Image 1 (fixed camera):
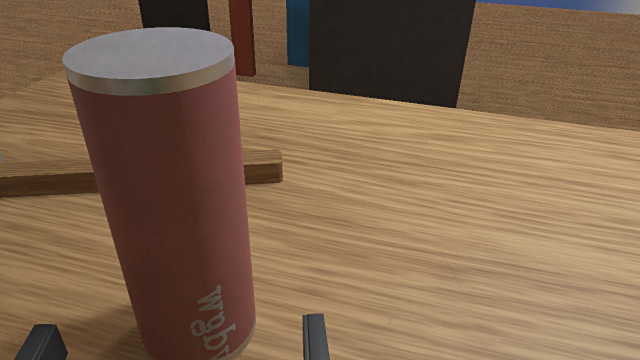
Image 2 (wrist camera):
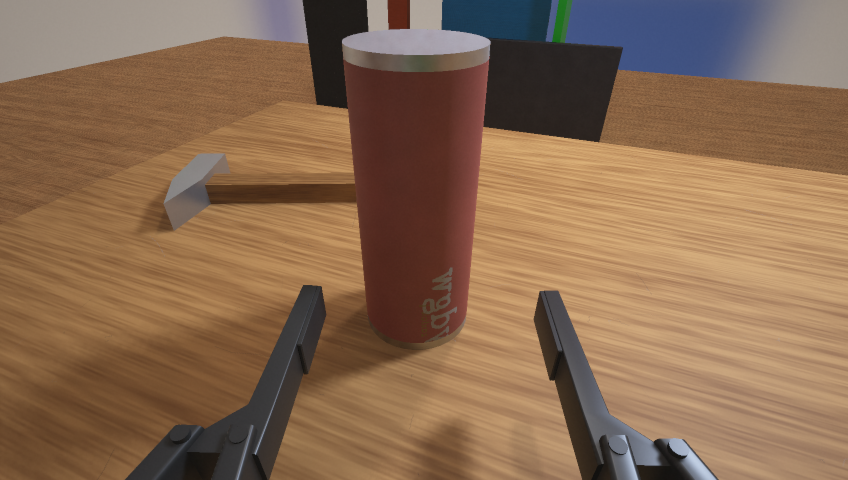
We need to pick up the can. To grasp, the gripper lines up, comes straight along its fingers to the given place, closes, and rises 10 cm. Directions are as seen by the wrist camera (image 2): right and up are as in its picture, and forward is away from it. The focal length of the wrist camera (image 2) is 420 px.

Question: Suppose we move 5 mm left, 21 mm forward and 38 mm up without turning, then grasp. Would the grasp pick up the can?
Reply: Yes

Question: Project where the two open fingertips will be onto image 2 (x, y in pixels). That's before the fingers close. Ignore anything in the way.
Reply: (323, 207) and (511, 211)

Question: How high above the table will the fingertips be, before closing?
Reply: 67 mm

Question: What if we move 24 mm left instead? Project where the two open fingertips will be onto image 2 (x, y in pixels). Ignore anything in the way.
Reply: (262, 300) and (473, 305)

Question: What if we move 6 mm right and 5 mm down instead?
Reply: (339, 314) and (551, 319)
